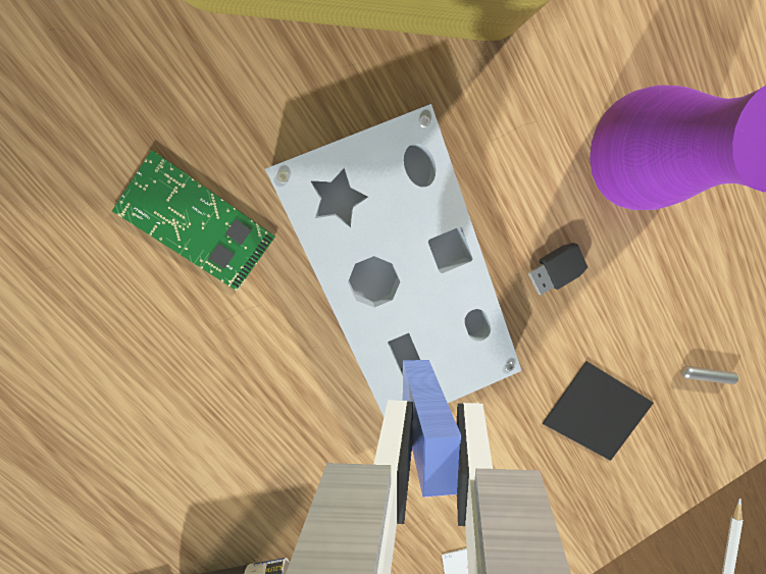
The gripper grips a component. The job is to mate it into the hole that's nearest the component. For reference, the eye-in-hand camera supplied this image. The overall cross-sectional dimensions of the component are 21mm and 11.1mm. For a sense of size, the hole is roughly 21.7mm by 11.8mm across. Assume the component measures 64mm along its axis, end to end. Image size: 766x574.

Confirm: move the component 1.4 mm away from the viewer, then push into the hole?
No. Roll the component 22 degrees anticlockwise, as seen from its tail end. Then make that move, and slide it straight in.
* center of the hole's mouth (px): (406, 355)
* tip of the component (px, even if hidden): (415, 382)
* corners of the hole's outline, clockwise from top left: (387, 341), (409, 332), (424, 369), (403, 378)
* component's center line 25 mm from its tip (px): (423, 408)
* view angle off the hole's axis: 21 degrees
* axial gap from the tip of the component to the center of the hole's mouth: 37.2 mm
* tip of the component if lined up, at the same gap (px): (417, 385)
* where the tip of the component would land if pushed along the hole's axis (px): (404, 353)
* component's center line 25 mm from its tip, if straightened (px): (425, 408)
